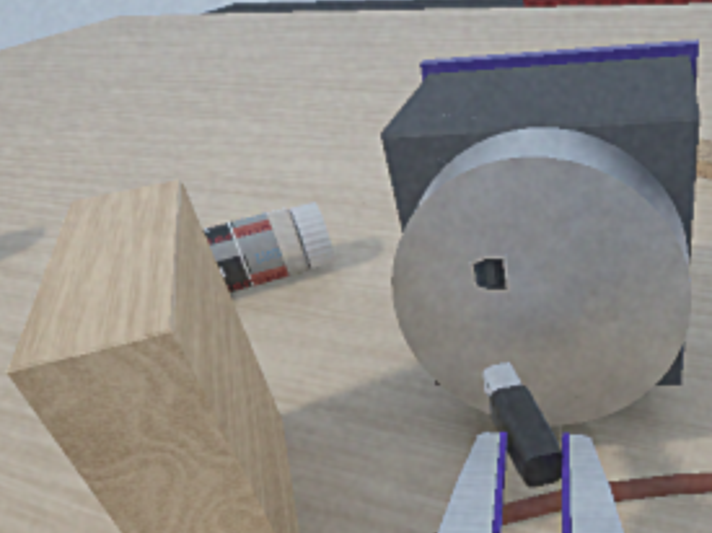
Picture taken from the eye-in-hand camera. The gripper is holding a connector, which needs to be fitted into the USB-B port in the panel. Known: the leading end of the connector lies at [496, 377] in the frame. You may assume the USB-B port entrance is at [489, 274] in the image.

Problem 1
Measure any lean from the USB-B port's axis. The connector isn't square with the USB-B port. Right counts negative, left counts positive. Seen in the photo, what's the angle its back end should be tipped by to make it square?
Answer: 23°
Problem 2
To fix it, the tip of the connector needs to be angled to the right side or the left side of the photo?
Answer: It needs to be angled to the right side.
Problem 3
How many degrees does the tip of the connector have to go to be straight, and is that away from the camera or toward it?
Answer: 10°, toward the camera
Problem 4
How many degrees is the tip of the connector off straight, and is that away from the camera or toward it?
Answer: 10°, away from the camera
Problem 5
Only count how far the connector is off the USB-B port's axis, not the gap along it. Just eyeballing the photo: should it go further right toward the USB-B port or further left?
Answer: It should go further left.
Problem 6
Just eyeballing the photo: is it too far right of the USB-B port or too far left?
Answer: It's too far right.
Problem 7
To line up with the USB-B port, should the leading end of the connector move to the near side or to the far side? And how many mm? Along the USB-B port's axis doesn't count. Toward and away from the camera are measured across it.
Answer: 21 mm to the near side
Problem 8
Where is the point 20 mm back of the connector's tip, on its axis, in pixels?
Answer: [518, 419]
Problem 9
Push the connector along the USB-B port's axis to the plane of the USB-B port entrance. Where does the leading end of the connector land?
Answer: [503, 350]
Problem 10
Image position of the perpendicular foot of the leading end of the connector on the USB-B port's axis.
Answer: [481, 299]
